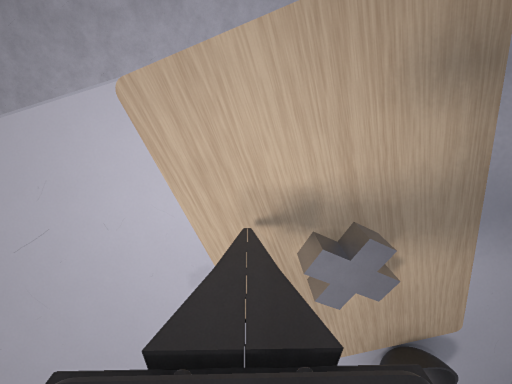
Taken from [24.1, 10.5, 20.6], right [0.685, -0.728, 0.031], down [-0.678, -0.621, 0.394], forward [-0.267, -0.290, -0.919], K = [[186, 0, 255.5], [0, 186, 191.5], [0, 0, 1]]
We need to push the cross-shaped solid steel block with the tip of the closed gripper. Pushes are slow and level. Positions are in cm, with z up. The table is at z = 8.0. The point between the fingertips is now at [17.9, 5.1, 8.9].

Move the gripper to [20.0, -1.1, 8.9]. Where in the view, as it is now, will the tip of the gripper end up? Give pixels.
[320, 257]

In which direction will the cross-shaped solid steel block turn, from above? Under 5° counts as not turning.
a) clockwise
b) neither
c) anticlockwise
b

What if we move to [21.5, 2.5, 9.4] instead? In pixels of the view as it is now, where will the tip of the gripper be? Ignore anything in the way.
[307, 222]

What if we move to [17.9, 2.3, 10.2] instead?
[275, 261]

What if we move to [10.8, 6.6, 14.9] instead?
[136, 362]

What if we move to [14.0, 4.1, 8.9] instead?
[224, 266]
